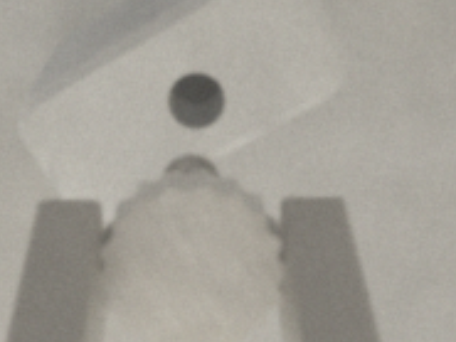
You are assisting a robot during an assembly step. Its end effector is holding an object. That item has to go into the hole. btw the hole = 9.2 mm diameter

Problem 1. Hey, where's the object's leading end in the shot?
[191, 182]

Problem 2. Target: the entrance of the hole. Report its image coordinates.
[196, 101]

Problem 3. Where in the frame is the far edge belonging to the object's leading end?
[191, 210]

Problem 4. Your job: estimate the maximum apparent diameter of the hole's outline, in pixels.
57 px

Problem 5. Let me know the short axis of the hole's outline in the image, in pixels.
56 px

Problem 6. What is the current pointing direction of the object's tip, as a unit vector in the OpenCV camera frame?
[-0.01, -0.46, 0.89]

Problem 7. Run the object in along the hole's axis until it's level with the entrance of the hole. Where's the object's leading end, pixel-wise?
[190, 109]

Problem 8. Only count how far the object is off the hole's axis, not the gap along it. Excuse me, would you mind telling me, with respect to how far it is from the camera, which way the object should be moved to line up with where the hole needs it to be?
Nearer the camera

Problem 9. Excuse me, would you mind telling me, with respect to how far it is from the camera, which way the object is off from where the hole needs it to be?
Too far from the camera

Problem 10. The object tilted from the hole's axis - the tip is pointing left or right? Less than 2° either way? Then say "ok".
ok

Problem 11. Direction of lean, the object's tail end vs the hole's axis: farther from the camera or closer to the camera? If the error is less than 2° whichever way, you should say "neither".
neither
